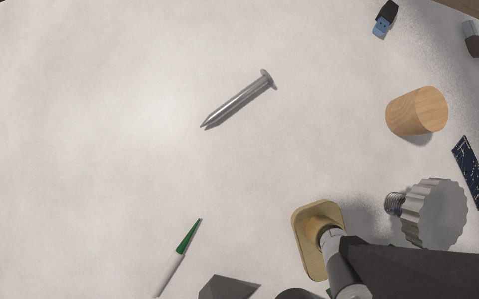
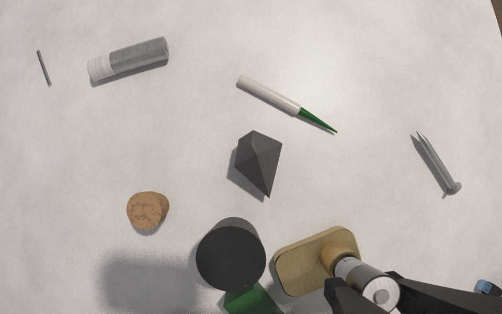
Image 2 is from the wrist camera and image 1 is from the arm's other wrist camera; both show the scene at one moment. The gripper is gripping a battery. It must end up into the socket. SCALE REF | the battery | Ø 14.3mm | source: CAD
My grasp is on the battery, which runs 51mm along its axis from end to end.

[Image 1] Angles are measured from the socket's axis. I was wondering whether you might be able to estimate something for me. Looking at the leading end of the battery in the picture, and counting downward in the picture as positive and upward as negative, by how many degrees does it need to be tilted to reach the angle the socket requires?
+7°
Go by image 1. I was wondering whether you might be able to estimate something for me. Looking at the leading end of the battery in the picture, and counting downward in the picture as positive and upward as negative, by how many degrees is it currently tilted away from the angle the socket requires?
-7°
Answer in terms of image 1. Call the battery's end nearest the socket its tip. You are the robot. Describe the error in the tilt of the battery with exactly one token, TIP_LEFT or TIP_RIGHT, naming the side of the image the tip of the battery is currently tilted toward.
TIP_RIGHT
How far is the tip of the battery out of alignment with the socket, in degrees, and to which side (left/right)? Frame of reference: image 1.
11 degrees, right
